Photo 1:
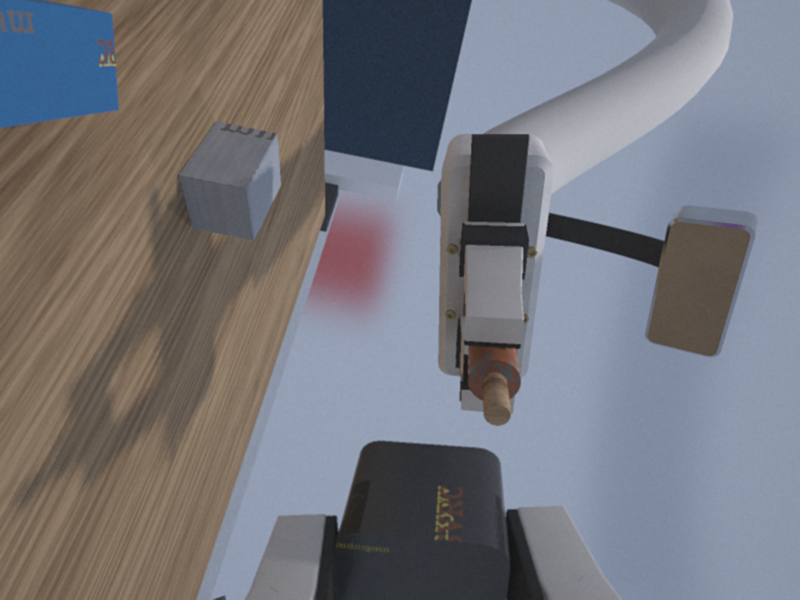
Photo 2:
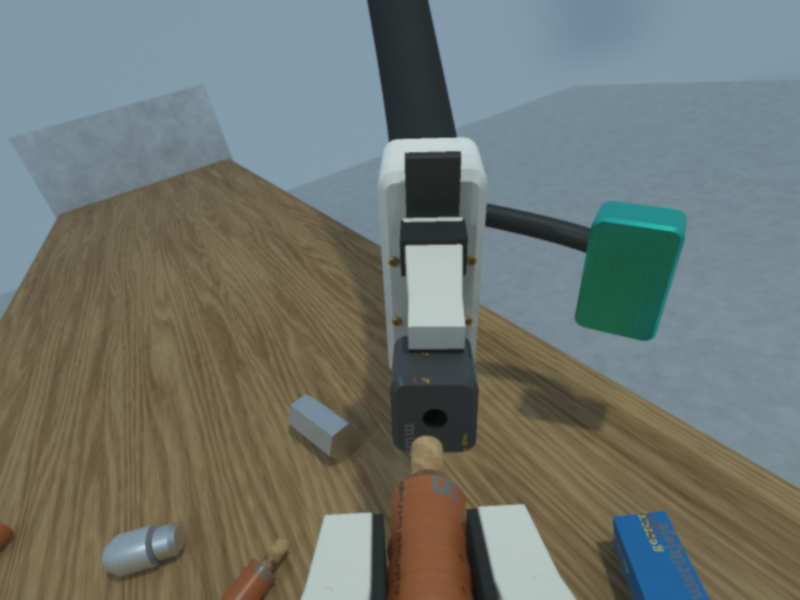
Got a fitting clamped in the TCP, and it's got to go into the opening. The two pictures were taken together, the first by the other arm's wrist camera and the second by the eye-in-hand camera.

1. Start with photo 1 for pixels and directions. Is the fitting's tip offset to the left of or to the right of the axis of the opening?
right
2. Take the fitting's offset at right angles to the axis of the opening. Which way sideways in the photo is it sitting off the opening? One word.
right
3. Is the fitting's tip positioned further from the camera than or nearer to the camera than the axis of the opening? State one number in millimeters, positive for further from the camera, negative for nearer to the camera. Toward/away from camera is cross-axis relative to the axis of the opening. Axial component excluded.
3.9
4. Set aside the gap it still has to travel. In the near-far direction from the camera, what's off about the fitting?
It's too far from the camera.
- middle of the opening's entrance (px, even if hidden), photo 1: [431, 483]
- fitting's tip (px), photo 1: [497, 415]
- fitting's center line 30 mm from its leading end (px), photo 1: [492, 361]
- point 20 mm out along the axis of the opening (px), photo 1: [436, 429]
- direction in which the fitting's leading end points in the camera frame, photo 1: [-0.12, 0.43, -0.89]
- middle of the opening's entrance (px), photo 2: [434, 418]
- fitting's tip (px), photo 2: [426, 447]
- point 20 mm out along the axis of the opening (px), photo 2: [436, 464]
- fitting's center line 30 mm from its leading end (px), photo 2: [428, 552]
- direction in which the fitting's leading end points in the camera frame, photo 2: [0.04, -0.46, 0.89]
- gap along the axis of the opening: 31.5 mm
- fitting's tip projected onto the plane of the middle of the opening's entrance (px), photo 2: [425, 375]
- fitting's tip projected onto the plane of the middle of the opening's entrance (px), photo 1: [504, 498]
